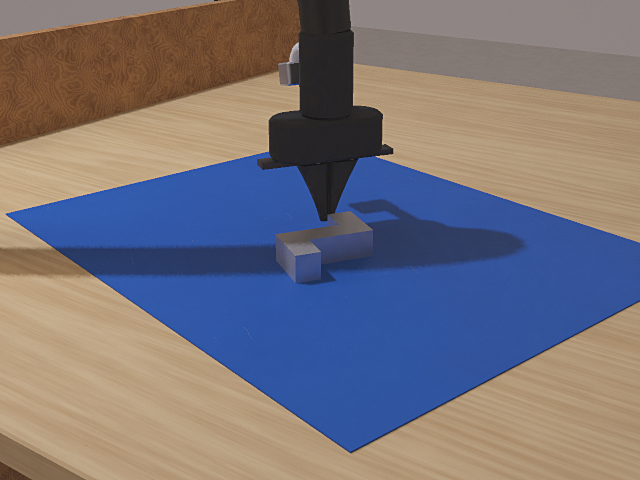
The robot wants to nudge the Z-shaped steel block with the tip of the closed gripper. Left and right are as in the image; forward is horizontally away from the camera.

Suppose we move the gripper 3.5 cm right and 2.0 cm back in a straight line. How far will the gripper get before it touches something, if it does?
About 1.7 cm
